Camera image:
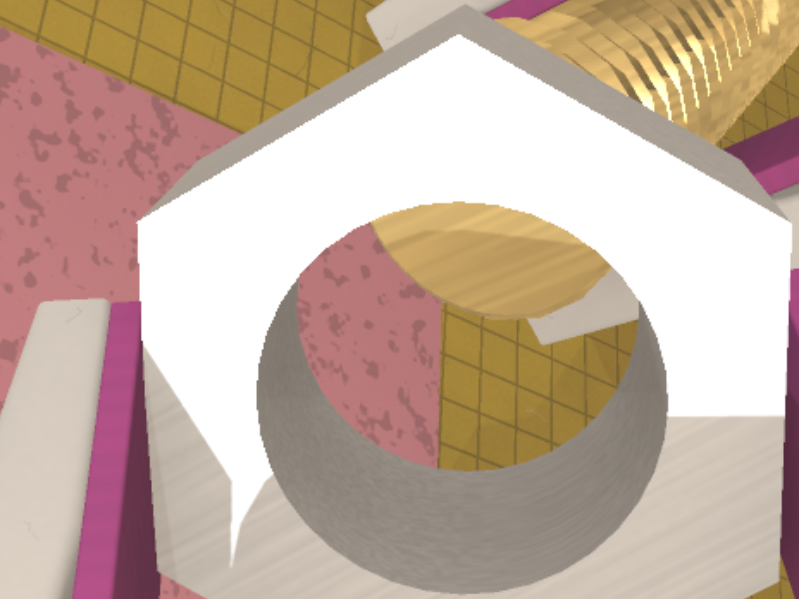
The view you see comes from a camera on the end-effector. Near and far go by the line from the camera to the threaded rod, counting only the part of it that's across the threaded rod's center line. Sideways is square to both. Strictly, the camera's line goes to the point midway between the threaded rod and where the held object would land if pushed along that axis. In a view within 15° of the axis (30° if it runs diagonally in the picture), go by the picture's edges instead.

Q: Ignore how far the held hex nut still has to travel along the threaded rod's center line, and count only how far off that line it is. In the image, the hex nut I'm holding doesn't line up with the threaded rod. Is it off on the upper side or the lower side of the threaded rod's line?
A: lower

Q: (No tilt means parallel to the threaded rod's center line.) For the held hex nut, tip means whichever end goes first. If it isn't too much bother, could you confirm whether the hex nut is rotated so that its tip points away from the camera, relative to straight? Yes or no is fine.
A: Yes

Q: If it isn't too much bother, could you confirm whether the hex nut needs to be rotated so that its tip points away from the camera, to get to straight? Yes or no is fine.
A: No
